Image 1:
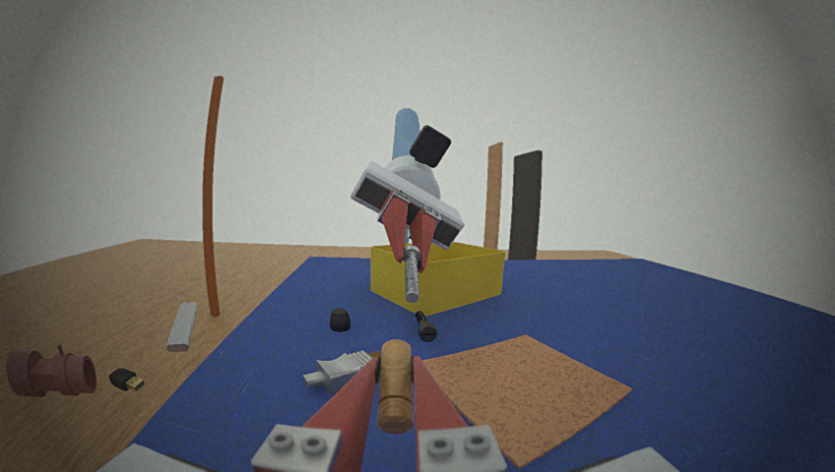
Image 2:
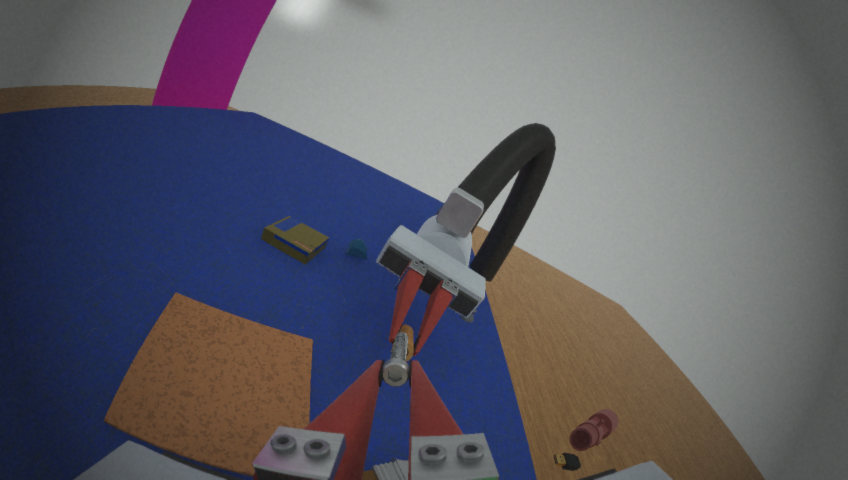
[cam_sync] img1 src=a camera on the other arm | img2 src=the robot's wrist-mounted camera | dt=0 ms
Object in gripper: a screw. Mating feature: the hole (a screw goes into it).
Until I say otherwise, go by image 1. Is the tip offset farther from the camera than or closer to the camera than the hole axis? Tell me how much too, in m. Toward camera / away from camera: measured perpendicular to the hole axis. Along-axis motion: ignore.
closer, 0.0165 m
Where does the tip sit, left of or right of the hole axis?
right
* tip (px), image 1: x=412, y=297
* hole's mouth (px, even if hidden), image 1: x=396, y=349
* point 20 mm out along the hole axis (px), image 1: x=396, y=324
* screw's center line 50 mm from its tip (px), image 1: x=411, y=255
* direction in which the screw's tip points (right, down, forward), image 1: [0.03, 0.41, -0.91]
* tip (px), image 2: x=401, y=337
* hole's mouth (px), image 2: x=402, y=352
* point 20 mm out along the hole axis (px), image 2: x=401, y=363
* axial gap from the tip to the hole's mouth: 0.0239 m
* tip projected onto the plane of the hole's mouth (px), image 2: x=403, y=327
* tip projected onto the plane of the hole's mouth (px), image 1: x=413, y=326
